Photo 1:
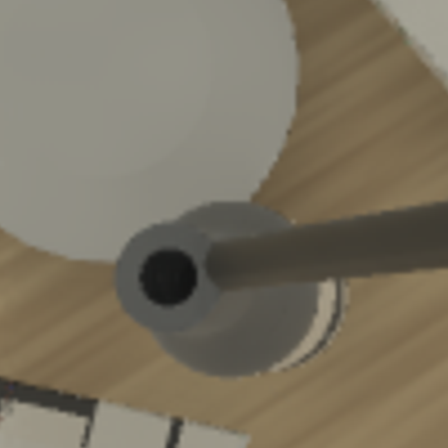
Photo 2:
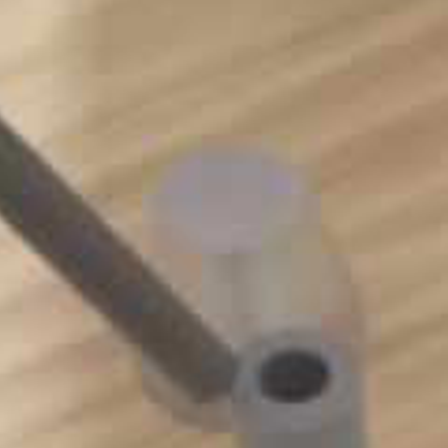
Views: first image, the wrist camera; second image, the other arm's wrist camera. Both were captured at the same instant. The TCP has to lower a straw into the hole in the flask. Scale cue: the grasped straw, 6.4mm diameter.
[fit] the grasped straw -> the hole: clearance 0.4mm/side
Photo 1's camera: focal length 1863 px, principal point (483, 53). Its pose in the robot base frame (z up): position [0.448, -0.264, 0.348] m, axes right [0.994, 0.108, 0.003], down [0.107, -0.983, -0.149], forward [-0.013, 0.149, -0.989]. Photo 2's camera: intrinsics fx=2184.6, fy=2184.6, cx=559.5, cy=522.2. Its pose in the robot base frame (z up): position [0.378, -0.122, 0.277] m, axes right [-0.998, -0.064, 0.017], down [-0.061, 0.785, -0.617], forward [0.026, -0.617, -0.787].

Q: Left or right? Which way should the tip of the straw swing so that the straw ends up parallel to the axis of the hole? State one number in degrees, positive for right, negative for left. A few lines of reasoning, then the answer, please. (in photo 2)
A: Tip at (212, 377)
20 mm back along its center line: (82, 249)
If it were straight, that would be at (187, 225)
The difference has a component of 108.6 px left
At about 11.51 px/mm, that's 108.6 / 11.51 = 9.4 mm
Its tail end leans asin(9.4 / 20) = 28° that way, so its tip points right
Answer: -28
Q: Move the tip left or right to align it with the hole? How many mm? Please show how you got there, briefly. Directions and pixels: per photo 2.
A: Tip at (212, 377), hole at (293, 376)
Gap along the axis ≈ 1.7 mm
Pushed straight in, it lands at (214, 389)
Its miss has a component of 80.8 px left
Scale that way ≈ 10.52 px/mm
Offset = 80.8 / 10.52 = 7.7 mm
Answer: right, 7.7 mm
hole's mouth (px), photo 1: (168, 277)
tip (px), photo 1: (229, 264)
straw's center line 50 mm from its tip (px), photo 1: (414, 239)
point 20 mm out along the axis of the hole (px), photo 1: (138, 271)
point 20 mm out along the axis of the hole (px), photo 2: (276, 225)
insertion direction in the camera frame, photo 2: [-0.02, 0.62, 0.79]
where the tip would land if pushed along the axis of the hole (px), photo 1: (231, 265)
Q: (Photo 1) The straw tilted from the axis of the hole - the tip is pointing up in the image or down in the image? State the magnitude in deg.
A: down, 1°
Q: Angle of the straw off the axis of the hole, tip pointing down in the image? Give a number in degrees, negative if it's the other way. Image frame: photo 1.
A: 1
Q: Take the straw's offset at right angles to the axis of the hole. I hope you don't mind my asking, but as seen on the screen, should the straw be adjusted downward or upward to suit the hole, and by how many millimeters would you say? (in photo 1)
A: Downward, 1.4 mm
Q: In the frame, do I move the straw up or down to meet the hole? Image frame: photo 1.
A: down
